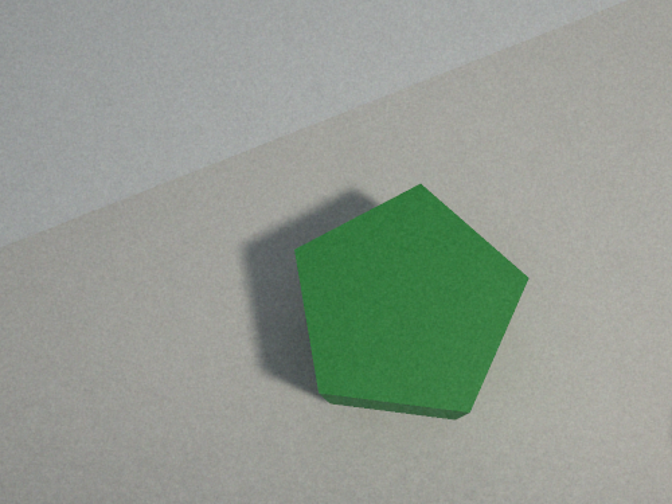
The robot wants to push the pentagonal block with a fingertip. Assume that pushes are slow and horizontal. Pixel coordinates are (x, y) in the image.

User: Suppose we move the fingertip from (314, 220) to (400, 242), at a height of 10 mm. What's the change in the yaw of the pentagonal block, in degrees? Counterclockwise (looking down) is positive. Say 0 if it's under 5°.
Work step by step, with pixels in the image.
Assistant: In the image, it goes mostly right.
The center of mass is at (404, 314). Projected to the push's height, it's at (403, 321).
The push's line passes above the center of mass.
Pushing right, above the center of mass, turns it clockwise.
Answer: -20
